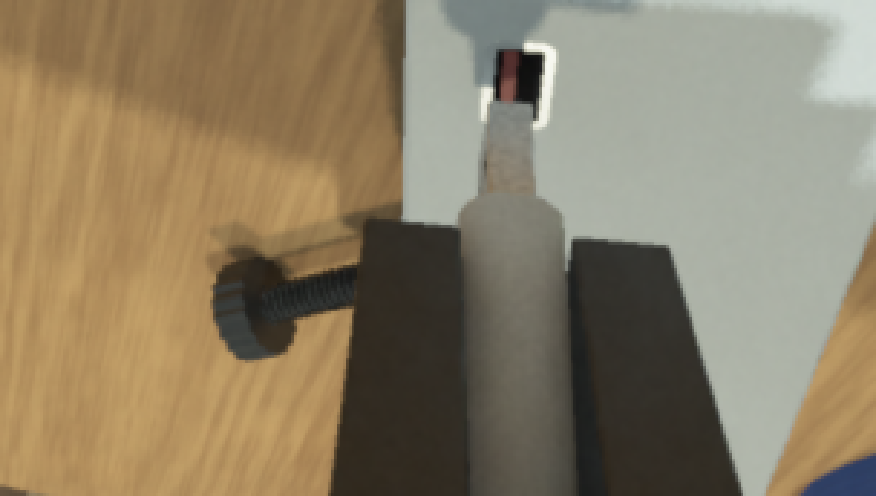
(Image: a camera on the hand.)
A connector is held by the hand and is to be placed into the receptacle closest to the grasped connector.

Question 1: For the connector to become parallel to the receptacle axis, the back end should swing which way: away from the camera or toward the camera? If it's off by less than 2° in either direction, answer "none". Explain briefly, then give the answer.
If it were straight, the connector would be seen about 54° from end-on
It's seen about 54° from end-on
Its back end leans 54 - 54 = 0°
So: none
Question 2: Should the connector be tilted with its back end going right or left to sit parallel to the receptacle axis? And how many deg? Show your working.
Tip at [504, 135]
30 mm back along its center line: [510, 410]
If it were straight, that would be at [506, 409]
The difference has a component of 4.5 px right
At about 11.28 px/mm, that's 4.5 / 11.28 = 0.4 mm
Its back end leans asin(0.4 / 30) = 1° that way, so its tip points left
So: left, 1°
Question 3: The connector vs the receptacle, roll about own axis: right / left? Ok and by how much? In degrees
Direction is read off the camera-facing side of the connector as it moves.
right, 3°
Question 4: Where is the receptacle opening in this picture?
[517, 86]
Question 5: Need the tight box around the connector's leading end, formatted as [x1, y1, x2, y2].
[477, 98, 532, 169]
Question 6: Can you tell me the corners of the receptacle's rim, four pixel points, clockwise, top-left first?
[495, 47], [546, 50], [538, 123], [489, 119]
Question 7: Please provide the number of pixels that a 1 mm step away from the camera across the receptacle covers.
5.7
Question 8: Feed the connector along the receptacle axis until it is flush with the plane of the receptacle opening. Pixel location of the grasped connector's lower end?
[504, 85]
